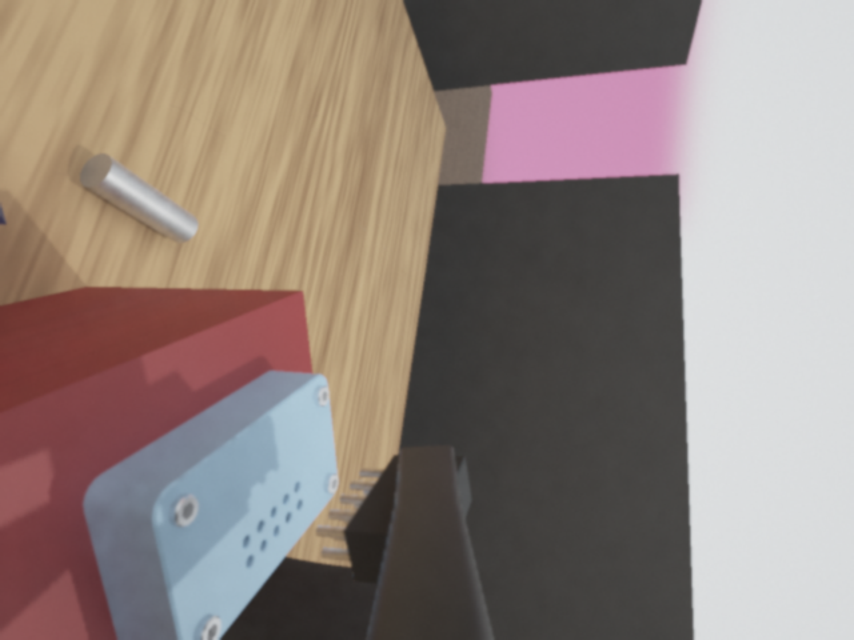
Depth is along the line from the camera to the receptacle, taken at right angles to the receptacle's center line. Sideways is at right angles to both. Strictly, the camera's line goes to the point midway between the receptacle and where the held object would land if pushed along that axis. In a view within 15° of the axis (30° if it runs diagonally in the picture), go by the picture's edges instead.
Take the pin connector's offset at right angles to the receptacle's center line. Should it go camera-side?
No.
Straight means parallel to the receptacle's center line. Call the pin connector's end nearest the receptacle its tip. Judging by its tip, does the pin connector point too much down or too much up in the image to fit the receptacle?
down
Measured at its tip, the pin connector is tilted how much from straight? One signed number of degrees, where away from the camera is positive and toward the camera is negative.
+4°
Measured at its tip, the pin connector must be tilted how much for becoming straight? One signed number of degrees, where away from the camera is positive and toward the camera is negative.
-4°
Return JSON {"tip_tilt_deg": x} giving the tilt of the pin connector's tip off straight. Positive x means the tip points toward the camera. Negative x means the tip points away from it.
{"tip_tilt_deg": -4}
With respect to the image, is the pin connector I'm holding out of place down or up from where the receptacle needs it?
up
